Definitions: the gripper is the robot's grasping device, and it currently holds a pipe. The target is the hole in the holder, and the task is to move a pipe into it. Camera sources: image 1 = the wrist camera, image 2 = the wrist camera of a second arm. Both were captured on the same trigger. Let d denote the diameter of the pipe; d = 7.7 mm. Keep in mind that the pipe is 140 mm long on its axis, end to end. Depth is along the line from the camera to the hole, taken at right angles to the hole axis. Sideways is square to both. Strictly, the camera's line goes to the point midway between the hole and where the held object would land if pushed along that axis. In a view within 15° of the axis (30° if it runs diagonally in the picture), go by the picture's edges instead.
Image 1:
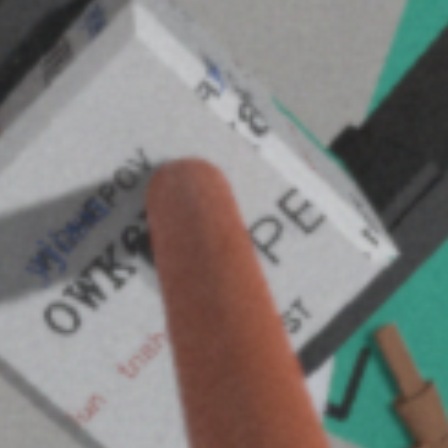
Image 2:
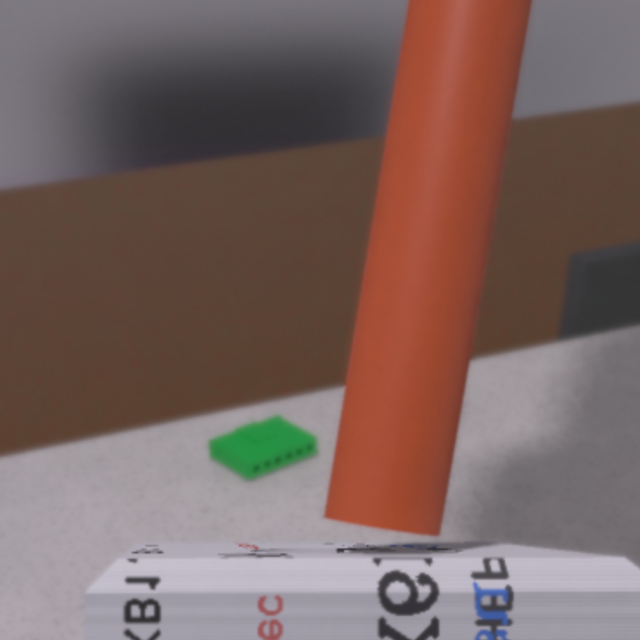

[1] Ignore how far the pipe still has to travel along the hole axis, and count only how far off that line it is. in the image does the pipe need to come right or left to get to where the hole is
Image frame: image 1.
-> left

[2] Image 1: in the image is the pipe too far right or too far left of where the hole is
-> too far right

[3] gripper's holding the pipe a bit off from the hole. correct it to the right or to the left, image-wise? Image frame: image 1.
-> to the left

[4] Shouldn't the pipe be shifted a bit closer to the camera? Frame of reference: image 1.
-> No

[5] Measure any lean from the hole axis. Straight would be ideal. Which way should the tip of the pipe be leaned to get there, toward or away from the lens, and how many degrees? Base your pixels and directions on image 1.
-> Toward the lens, 9°

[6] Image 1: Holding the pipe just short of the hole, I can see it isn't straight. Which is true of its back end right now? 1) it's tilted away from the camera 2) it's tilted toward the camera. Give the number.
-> 2

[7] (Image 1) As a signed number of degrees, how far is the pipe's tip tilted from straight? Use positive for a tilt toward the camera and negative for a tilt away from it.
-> -9°
